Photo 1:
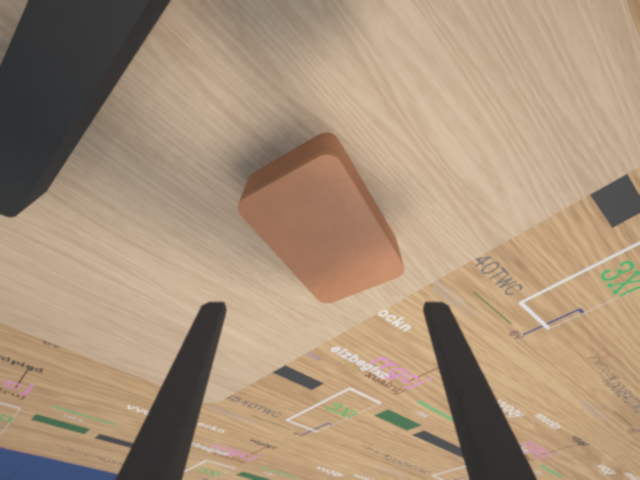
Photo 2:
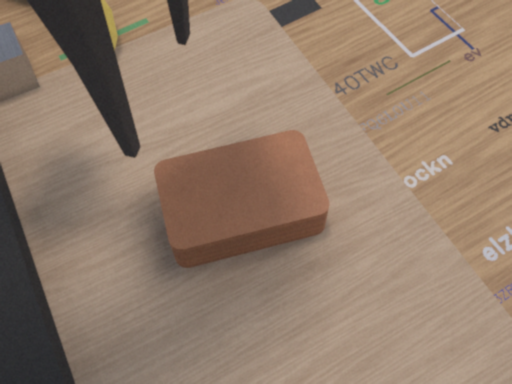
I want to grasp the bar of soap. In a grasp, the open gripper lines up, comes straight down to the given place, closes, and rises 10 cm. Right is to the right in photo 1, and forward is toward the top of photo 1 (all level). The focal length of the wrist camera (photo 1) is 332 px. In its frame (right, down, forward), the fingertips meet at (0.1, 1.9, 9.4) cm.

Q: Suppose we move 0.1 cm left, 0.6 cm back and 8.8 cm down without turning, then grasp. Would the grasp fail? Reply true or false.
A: true

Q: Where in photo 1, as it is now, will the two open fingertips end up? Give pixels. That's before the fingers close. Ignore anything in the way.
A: (265, 175) and (377, 175)
